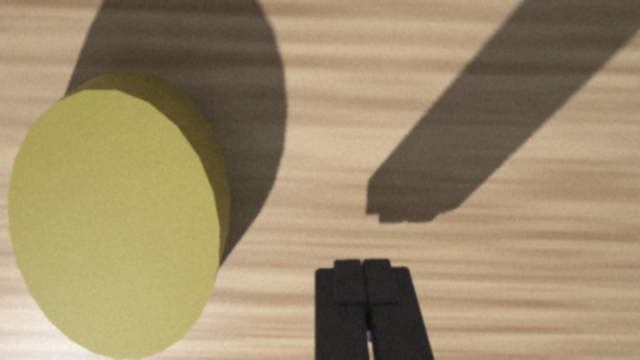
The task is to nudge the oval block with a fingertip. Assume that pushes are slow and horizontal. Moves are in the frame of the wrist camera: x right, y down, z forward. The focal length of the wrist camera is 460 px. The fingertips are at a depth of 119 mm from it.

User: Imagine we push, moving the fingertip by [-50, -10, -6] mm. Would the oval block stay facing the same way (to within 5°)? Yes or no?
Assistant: Yes

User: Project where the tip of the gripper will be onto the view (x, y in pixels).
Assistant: [162, 244]

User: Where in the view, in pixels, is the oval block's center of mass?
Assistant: [127, 228]

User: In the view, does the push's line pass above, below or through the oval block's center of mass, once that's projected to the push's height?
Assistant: Through it

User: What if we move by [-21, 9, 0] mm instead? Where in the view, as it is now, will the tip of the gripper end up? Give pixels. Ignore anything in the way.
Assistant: [278, 313]
